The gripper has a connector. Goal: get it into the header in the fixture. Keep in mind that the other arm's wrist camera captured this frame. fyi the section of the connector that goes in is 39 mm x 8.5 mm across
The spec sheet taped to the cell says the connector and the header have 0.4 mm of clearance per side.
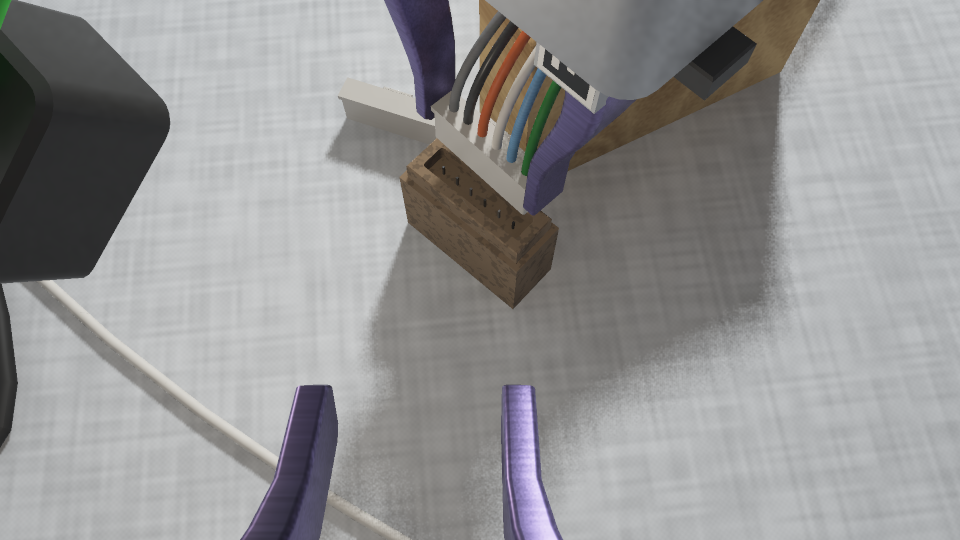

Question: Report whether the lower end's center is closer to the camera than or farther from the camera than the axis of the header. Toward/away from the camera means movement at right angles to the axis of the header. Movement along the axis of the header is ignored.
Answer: Farther

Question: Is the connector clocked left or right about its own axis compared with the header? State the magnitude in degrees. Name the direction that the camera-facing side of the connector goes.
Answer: 4° left

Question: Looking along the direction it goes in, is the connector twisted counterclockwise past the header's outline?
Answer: No.

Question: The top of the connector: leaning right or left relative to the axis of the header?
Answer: Right

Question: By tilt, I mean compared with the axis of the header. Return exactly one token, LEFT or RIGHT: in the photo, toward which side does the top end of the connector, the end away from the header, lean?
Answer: RIGHT

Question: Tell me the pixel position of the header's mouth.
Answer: (477, 191)

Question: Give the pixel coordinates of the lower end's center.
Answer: (487, 167)

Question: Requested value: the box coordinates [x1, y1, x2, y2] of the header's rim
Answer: [422, 146, 535, 239]

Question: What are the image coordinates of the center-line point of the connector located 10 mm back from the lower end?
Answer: (488, 148)

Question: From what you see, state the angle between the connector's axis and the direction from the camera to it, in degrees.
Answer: 33

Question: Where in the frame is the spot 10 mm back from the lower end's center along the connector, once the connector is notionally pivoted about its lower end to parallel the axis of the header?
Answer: (488, 149)

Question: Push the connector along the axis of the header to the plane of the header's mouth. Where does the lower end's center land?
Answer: (487, 184)
